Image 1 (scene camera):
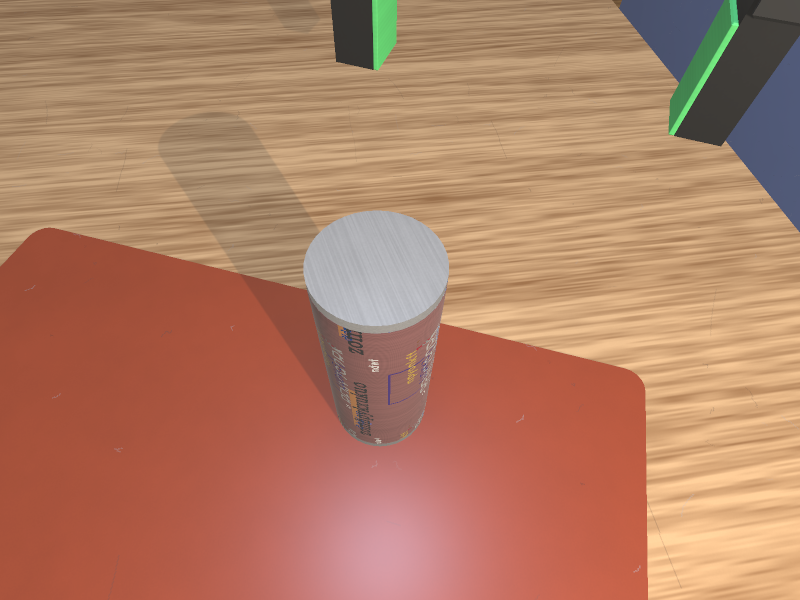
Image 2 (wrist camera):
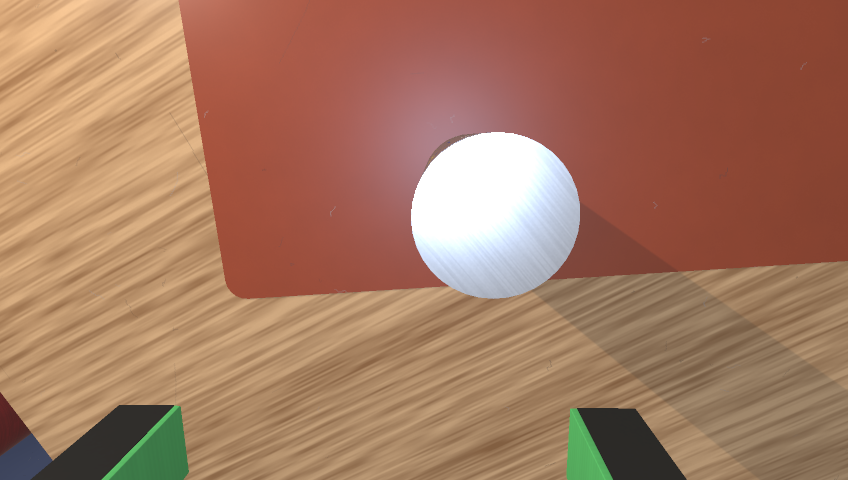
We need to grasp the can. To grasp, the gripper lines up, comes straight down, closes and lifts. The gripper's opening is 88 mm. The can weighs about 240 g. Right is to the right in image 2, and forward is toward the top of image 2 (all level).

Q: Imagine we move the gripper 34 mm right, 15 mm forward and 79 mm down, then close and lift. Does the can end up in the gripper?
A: No.

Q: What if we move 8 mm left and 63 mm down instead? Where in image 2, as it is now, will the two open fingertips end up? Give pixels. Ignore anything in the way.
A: [253, 332] and [499, 332]

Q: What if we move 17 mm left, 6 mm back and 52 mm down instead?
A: [217, 361] and [475, 362]

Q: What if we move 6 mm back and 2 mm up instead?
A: [184, 466] and [567, 470]

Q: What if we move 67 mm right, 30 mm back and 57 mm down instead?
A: [462, 418] and [712, 420]
